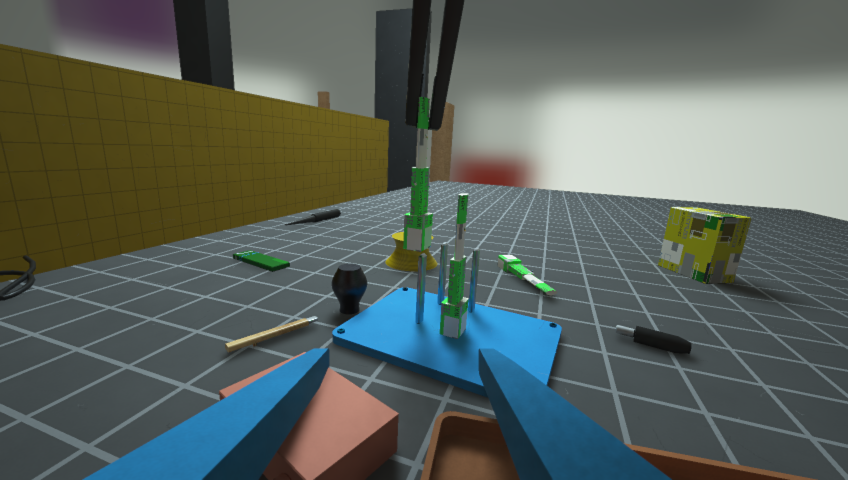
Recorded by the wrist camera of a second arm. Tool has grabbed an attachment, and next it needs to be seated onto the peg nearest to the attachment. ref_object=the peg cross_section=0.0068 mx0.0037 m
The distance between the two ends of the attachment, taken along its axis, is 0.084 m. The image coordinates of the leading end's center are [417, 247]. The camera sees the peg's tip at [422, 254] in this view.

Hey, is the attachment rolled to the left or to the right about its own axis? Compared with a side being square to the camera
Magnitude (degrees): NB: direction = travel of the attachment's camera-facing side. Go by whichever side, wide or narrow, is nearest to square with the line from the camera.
left, 26°
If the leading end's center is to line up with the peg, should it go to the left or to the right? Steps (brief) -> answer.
Leading end at [417, 247], peg at [422, 254]
Gap along the axis ≈ 4.7 mm
Pushed straight on, it lands at [416, 255]
Its miss has a component of 5.8 px to the left
Scale that way ≈ 1.66 px/mm
Offset = 5.8 / 1.66 = 3.5 mm
=> right
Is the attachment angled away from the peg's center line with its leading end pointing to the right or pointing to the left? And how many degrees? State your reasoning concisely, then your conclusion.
Leading end at [417, 247]
50 mm back along its center line: [421, 161]
If it were straight, that would be at [421, 161]
The difference has a component of 0.0 px to the right
At about 1.78 px/mm, that's 0.0 / 1.78 = 0.0 mm
Its back end leans asin(0.0 / 50) = 0° that way
=> 0°
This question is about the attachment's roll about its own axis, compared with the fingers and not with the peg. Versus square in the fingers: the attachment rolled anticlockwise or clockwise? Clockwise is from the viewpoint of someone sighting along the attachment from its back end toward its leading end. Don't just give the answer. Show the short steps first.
Across its leading end, its midline runs from [408, 246] to [426, 249]
Square in the fingers, that would run from [407, 247] to [427, 247]
So it's rolled about 30° clockwise
=> clockwise
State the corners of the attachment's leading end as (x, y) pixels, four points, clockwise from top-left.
[402, 248], [414, 243], [431, 246], [420, 252]
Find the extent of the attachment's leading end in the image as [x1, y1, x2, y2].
[402, 243, 431, 252]
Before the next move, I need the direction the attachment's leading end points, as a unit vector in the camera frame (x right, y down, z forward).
[-0.05, 0.97, 0.25]
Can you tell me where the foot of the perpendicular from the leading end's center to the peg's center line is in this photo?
[423, 247]
